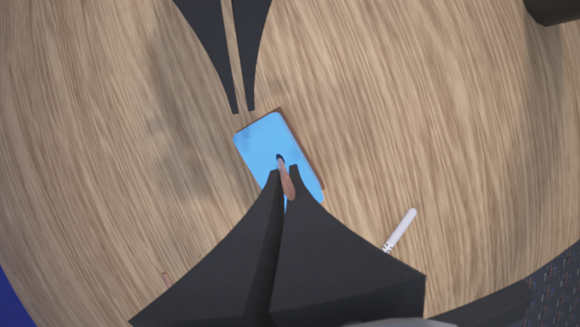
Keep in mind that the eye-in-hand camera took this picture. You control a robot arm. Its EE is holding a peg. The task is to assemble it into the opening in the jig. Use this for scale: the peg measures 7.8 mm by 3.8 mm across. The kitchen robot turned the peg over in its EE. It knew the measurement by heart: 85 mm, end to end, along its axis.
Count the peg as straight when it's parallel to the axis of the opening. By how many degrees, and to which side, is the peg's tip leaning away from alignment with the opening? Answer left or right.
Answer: 5.2 degrees, left
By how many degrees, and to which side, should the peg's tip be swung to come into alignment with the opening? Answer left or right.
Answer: 5.2 degrees, right
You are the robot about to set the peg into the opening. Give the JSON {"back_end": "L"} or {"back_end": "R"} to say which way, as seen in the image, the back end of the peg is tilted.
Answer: {"back_end": "R"}
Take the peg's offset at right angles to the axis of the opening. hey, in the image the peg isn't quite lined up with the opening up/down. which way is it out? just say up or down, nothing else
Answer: down
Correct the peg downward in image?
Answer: No
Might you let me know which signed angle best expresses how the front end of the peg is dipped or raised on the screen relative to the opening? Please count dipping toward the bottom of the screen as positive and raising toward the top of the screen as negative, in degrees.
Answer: +5.2°
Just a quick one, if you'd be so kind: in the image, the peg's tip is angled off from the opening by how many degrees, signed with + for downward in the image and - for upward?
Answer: +5.2°
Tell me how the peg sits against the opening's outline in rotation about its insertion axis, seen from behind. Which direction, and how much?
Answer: Clockwise, 14.0 degrees
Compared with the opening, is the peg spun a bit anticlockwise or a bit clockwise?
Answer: clockwise
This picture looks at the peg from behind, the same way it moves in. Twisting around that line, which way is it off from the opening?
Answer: Clockwise.
